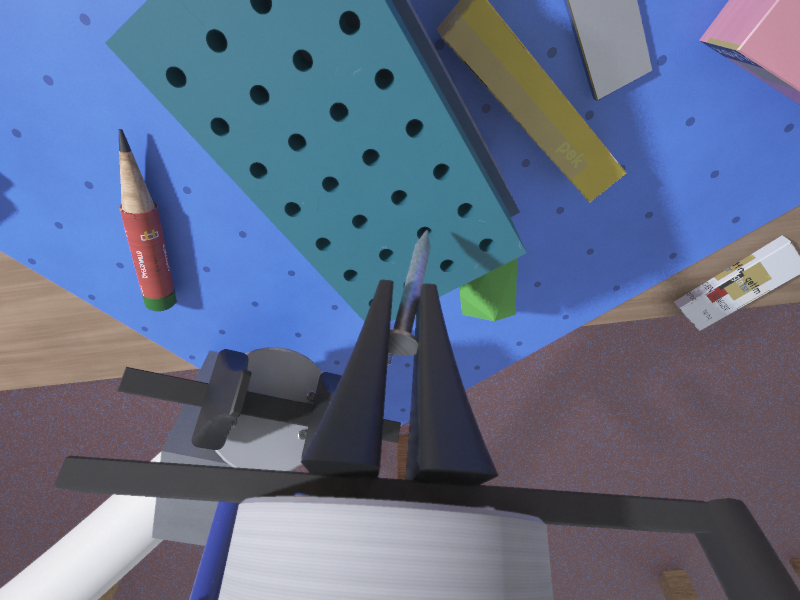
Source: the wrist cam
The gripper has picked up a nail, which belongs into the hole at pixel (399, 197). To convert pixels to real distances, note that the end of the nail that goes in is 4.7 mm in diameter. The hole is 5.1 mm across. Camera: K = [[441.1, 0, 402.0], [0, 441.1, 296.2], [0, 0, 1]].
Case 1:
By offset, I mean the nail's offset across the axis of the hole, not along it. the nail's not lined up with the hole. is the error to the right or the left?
to the right
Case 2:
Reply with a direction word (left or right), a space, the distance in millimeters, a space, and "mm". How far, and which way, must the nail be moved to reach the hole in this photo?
left 7.6 mm
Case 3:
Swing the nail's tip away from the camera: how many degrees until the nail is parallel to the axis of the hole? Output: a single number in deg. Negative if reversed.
14
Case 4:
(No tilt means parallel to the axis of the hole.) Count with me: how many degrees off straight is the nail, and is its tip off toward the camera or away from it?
14 degrees, toward the camera.
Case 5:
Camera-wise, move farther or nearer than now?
Nearer
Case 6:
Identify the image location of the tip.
(427, 230)
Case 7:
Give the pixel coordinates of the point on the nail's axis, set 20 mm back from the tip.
(414, 280)
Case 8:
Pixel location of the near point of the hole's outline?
(398, 190)
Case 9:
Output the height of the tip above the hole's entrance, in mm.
6.5 mm
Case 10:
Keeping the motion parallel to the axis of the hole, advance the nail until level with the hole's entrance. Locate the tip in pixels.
(425, 220)
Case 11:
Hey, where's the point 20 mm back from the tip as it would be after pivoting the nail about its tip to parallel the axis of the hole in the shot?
(431, 267)
